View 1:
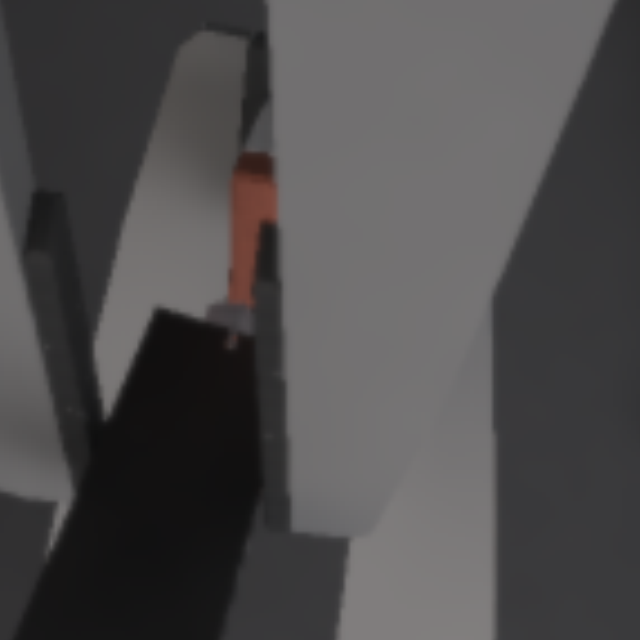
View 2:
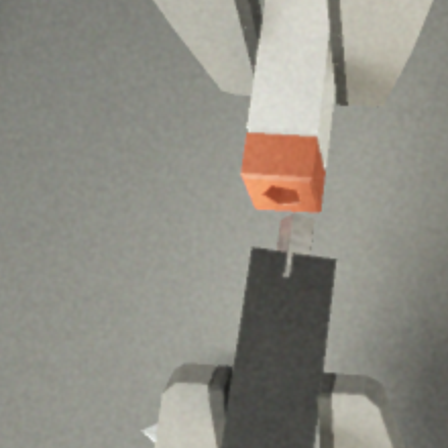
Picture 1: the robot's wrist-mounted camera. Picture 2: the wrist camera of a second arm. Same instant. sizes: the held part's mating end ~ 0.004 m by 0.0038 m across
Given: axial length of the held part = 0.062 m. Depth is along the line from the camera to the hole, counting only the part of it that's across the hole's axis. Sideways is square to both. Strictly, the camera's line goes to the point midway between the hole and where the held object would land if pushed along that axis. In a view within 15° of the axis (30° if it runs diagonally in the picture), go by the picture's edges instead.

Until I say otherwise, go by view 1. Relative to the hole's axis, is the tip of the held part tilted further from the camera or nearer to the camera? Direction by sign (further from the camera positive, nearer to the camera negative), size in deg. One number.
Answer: -2
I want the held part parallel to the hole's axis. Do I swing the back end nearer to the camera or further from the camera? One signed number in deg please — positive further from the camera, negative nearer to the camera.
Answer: -2
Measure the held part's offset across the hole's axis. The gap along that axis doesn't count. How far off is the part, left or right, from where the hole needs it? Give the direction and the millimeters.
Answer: 1.7 mm left
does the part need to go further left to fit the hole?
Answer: no
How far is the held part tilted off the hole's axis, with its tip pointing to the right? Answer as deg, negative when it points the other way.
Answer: -1
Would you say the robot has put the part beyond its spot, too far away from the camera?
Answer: Yes
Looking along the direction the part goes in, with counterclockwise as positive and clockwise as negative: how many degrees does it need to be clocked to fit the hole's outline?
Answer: 10°
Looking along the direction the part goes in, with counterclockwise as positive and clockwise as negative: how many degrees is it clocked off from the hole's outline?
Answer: -10°
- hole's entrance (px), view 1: [291, 248]
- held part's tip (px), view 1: [231, 329]
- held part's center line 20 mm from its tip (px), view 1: [189, 453]
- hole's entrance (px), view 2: [282, 196]
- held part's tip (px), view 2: [299, 222]
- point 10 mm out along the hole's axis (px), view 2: [272, 272]
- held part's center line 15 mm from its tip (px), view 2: [282, 343]
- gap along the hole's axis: 5.3 mm
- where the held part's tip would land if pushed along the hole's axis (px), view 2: [304, 181]
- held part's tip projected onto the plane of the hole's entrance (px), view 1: [242, 304]
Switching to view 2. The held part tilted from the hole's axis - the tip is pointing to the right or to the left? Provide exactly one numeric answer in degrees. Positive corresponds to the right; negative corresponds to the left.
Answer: 1
